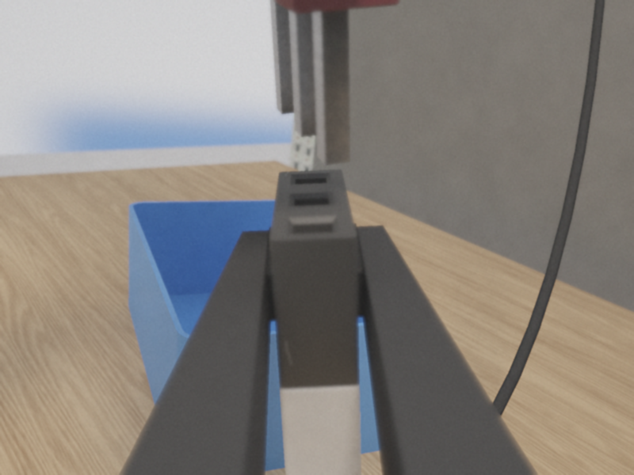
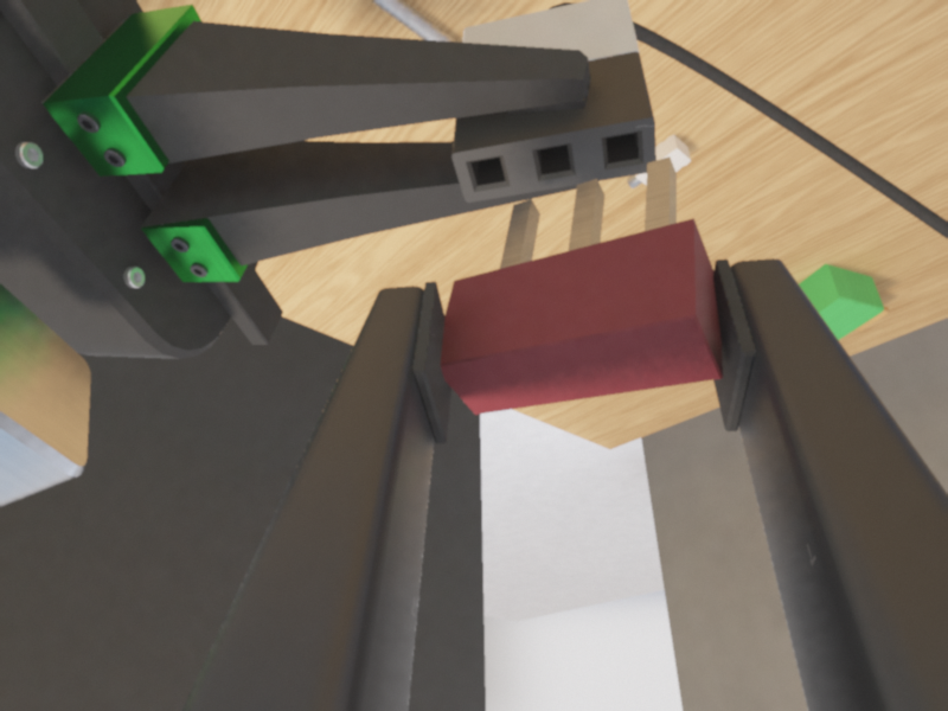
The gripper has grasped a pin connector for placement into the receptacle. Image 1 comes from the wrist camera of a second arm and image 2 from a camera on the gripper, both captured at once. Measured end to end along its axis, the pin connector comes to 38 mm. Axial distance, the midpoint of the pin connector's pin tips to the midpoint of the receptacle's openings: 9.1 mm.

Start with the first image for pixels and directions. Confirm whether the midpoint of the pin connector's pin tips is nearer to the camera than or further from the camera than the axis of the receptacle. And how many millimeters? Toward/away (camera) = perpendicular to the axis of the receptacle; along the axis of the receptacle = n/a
Further, 5.8 mm

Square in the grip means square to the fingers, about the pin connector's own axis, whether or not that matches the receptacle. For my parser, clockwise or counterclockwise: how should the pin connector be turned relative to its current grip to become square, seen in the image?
clockwise

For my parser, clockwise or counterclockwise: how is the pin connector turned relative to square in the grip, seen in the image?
counterclockwise

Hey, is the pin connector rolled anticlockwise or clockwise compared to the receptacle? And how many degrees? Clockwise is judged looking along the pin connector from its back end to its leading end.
Anticlockwise, 15.7°

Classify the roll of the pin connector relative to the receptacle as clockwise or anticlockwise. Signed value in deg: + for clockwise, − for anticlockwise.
-15.7

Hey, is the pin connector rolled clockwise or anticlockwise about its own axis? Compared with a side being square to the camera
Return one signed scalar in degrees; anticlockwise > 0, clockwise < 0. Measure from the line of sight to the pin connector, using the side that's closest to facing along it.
+15.8

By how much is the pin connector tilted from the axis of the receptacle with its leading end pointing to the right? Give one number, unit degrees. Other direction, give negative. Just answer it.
-0.1

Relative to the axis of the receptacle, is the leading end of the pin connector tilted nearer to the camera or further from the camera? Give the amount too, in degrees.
Further, 8.3°

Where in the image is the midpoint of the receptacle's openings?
[311, 199]

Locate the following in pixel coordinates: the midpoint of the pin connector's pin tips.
[309, 132]

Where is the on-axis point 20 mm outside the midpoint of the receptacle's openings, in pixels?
[305, 63]

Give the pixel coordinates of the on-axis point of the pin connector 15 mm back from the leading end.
[305, 33]

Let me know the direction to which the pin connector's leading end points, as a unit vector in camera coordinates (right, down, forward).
[0.03, 0.88, 0.48]

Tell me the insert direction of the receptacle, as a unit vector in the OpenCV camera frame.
[0.04, 0.94, 0.35]

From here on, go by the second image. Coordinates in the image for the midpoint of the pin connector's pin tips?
[591, 190]

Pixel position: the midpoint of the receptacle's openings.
[554, 162]

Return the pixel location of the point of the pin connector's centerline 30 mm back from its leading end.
[575, 326]

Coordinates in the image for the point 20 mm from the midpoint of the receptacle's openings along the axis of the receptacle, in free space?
[558, 238]

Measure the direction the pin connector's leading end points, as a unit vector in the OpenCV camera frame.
[0.18, -0.79, 0.59]

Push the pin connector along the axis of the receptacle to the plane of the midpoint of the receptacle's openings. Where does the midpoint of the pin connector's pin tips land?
[587, 157]

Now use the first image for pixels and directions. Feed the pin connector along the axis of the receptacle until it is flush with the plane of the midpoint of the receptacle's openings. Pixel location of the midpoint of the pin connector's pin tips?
[311, 188]

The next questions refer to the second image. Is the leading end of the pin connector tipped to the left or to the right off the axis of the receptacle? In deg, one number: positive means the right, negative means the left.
+8.3
